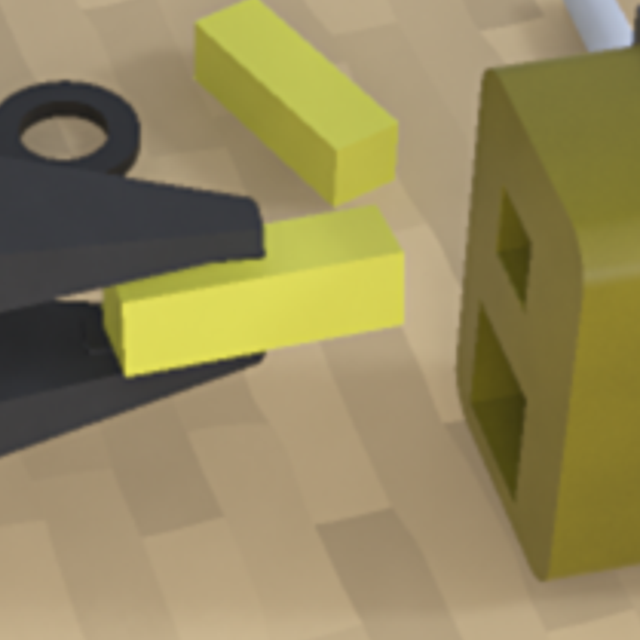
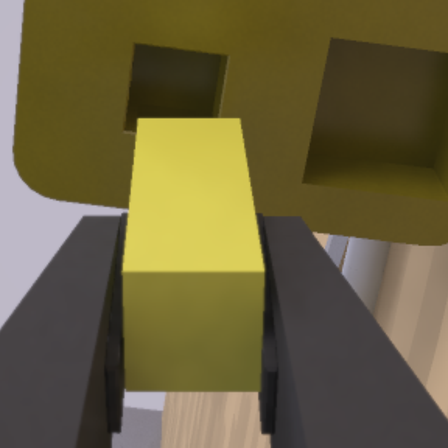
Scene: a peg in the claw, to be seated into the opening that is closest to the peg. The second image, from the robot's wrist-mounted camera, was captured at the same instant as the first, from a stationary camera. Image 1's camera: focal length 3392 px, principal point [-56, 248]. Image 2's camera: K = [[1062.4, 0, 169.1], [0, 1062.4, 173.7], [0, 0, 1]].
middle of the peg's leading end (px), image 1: [389, 264]
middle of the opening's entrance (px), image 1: [513, 247]
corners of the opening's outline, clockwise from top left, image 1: [502, 184], [531, 243], [524, 311], [495, 251]
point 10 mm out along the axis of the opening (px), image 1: [457, 256]
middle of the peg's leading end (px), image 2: [188, 165]
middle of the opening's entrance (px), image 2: [175, 94]
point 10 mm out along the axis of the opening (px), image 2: [174, 115]
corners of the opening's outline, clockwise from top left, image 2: [134, 44], [228, 56], [214, 142], [124, 131]
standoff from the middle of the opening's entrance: 21 mm
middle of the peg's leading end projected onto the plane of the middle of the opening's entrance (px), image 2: [188, 117]
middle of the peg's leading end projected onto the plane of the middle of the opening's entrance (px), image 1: [505, 245]

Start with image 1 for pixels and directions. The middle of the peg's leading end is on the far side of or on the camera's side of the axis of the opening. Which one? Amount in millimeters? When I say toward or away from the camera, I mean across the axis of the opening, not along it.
far side, 5 mm

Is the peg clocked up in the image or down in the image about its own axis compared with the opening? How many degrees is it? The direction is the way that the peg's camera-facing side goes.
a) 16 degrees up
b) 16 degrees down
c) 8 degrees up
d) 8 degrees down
c

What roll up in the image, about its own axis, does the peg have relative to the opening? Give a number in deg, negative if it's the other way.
8

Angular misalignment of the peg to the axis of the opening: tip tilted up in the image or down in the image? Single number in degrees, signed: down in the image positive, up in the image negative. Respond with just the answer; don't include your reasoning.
-1

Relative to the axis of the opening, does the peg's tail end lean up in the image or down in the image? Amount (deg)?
down, 1 degree

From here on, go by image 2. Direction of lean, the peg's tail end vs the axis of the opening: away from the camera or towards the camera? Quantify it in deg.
towards, 1 degree
